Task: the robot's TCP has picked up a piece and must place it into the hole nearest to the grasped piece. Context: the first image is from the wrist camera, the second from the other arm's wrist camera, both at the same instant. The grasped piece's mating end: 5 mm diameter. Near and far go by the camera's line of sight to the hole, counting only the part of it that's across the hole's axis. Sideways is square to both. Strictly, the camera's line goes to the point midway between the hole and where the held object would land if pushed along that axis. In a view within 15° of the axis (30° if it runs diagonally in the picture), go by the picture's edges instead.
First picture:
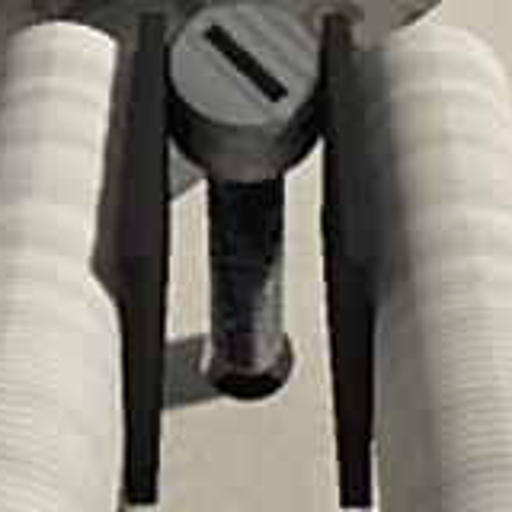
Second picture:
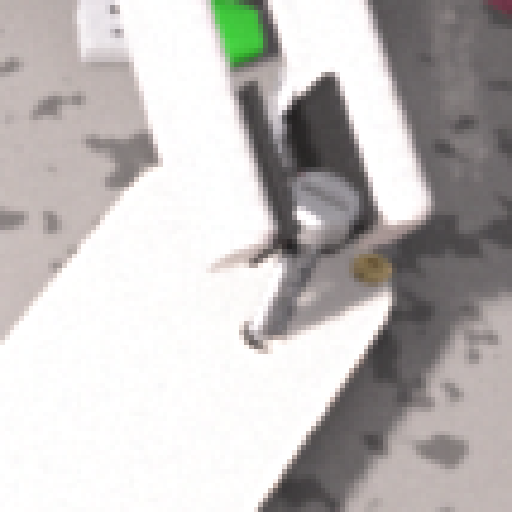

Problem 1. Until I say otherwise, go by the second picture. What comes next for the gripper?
It's lined up and straight, so slide it straight in.
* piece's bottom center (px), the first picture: (247, 341)
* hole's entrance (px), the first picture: (247, 356)
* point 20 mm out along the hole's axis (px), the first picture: (245, 186)
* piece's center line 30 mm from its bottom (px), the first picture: (244, 65)
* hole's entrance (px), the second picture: (262, 335)
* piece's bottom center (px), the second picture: (266, 328)
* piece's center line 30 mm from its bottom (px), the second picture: (324, 198)
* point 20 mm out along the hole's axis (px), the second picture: (299, 252)
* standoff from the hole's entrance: 2 mm
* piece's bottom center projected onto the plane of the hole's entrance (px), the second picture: (262, 335)
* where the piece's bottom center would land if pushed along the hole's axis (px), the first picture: (247, 356)
